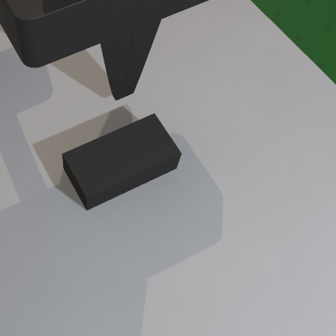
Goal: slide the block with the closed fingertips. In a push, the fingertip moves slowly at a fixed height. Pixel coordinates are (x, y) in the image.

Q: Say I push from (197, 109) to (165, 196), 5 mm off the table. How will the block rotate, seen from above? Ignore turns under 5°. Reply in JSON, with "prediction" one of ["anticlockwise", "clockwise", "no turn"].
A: {"prediction": "clockwise"}
